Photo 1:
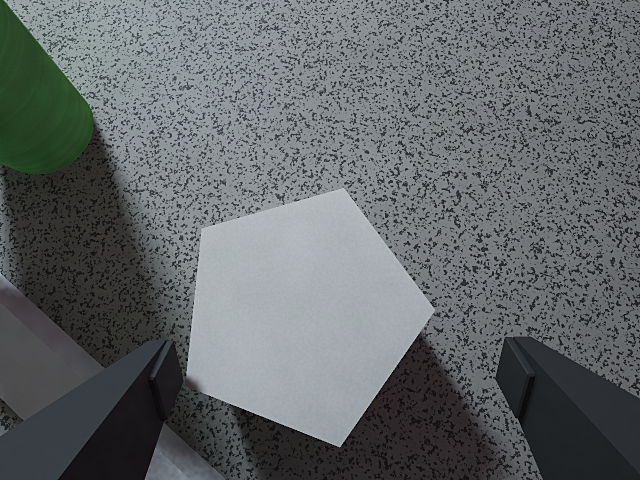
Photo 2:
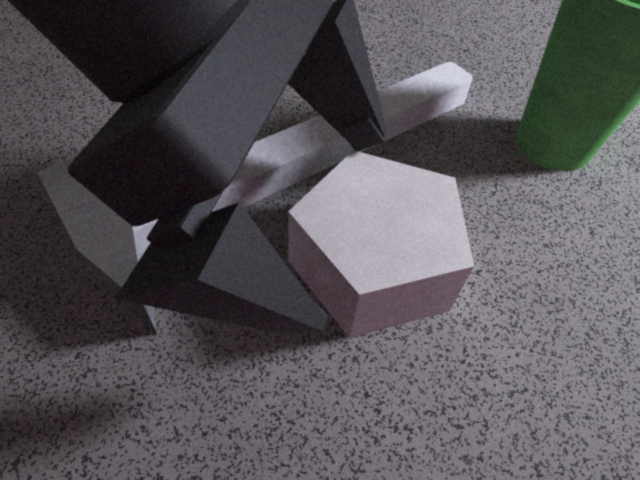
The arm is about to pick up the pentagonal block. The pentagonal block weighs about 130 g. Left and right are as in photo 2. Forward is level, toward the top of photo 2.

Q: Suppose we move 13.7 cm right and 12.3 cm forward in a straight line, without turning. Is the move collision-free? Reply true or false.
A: false
